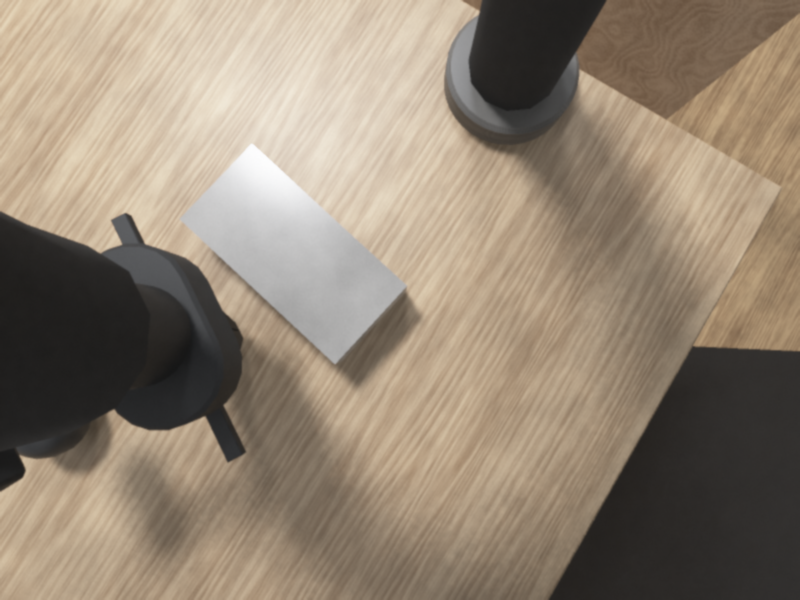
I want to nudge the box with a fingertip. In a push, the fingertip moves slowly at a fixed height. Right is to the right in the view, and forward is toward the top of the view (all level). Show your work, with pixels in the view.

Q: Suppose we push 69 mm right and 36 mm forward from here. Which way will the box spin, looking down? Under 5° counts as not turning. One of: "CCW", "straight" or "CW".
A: Center of mass: [299, 257]
Path: [232, 334] to [339, 279]
Looking along the push, its line passes 25 mm right of the center of mass.
Pushing on the right turns it counterclockwise.
Answer: CCW
